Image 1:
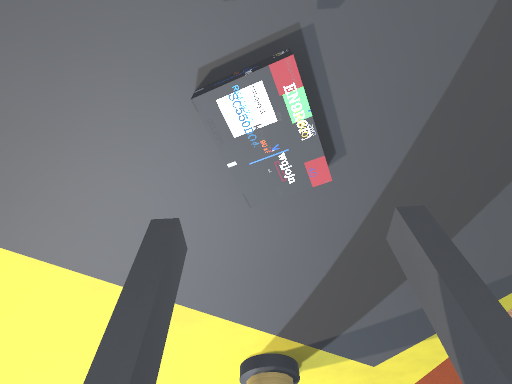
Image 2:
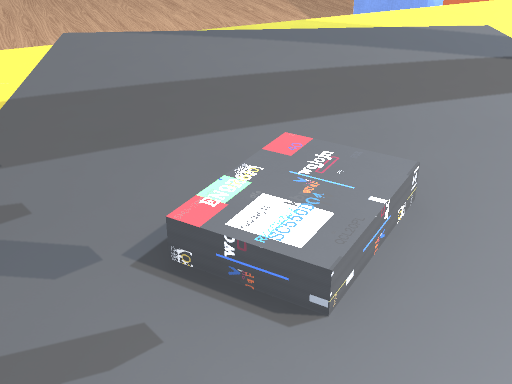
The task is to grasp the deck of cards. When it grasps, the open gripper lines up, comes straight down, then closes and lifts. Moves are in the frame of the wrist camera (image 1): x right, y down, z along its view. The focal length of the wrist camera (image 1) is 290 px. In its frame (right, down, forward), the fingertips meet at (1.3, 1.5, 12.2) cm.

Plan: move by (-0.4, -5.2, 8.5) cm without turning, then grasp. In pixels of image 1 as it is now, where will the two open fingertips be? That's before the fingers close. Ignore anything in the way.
(207, 143) and (328, 136)

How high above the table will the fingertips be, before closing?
1.2 cm

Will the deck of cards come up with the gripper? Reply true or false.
true

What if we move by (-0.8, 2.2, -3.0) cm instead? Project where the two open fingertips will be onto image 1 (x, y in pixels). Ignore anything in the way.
(135, 315) and (409, 302)

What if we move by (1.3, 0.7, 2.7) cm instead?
(222, 239) and (392, 230)

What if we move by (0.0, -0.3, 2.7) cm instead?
(196, 218) and (365, 210)

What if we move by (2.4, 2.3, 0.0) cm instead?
(239, 287) and (446, 277)
